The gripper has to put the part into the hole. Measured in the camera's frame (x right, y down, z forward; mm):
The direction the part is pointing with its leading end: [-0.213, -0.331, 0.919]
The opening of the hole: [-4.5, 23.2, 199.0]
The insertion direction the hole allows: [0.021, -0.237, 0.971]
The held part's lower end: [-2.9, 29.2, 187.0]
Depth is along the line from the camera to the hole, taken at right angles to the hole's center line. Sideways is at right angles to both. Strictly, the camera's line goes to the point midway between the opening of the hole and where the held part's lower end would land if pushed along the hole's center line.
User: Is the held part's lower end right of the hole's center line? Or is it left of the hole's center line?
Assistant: Right

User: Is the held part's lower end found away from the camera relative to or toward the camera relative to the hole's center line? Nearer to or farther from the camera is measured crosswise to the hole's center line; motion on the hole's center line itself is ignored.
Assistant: Away

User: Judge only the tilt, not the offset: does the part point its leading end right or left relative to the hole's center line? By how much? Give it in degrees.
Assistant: Left, 14°

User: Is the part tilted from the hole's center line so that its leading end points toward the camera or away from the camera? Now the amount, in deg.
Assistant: Toward, 5°
